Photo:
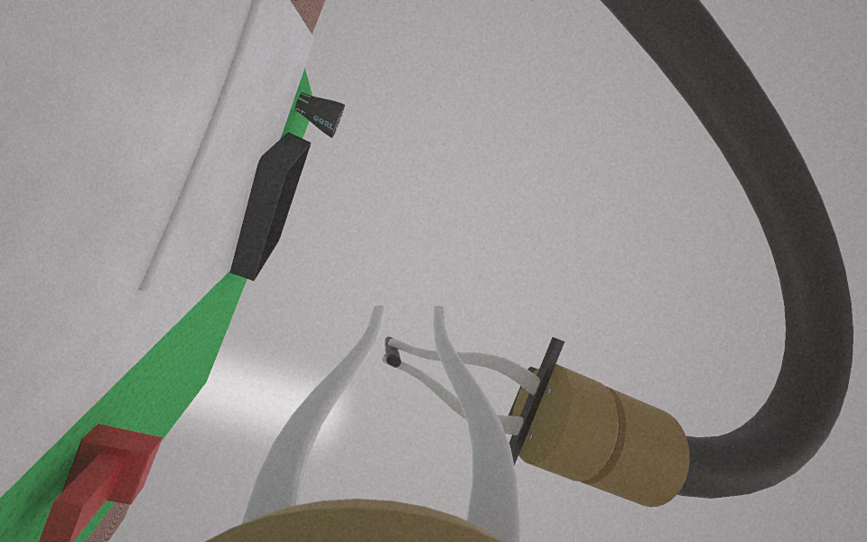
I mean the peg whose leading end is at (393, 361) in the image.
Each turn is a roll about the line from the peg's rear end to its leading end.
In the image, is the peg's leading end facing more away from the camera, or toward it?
Toward

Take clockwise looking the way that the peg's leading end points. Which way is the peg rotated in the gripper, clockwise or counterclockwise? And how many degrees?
Counterclockwise, 8°
